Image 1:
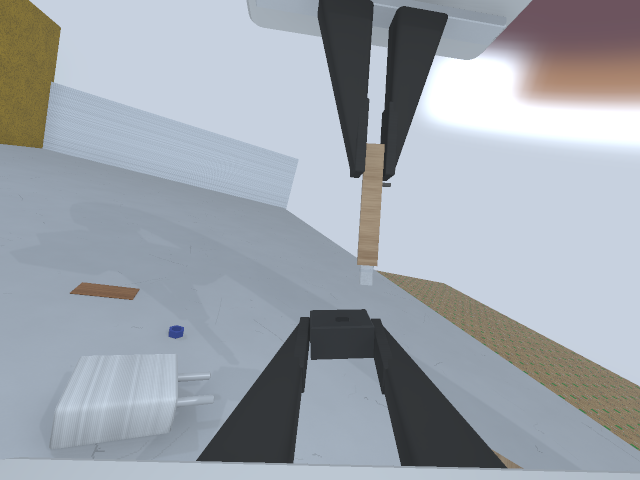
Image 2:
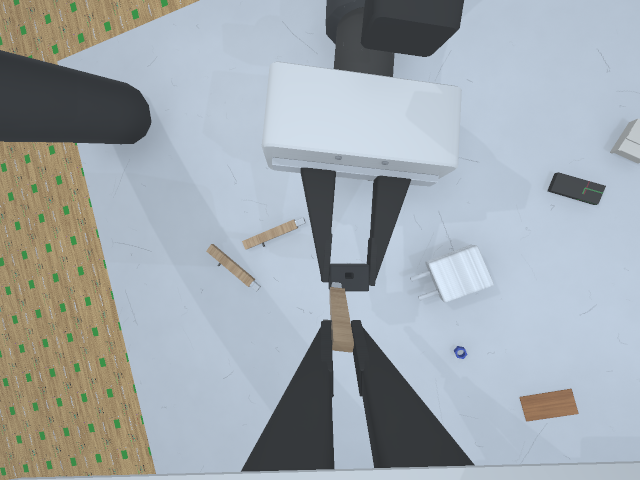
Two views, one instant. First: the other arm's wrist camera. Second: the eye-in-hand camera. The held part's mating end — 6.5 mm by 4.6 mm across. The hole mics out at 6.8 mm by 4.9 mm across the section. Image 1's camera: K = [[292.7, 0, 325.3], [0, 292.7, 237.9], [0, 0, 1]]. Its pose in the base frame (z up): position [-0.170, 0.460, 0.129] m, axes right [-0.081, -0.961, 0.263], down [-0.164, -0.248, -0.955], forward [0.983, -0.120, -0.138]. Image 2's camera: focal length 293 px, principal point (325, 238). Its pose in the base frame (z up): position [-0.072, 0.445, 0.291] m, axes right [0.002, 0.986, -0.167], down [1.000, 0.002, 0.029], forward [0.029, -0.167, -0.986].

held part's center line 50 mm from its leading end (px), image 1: (371, 184)
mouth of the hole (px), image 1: (342, 319)
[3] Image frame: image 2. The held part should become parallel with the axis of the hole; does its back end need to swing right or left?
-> right
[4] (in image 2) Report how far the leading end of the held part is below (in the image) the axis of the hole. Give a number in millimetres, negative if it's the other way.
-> 4.3
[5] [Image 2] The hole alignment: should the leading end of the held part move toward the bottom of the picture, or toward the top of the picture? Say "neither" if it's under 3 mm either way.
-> up
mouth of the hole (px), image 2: (349, 275)
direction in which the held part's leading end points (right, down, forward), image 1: [-0.07, 1.00, -0.06]
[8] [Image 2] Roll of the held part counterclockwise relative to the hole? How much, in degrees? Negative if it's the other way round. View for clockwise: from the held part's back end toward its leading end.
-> -6.4
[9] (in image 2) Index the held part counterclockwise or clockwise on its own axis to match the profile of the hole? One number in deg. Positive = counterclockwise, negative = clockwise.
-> 6.4
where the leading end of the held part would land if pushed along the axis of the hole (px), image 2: (333, 281)
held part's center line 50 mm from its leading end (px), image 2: (340, 324)
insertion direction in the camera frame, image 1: [-0.01, 0.98, 0.18]
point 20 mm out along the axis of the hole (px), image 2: (354, 279)
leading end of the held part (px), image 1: (365, 284)
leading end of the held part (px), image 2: (336, 285)
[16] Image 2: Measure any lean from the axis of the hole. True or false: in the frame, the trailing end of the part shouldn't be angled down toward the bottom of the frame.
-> True
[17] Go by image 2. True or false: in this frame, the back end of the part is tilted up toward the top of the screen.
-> False
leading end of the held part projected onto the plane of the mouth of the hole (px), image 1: (364, 314)
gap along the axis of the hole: 15.8 mm
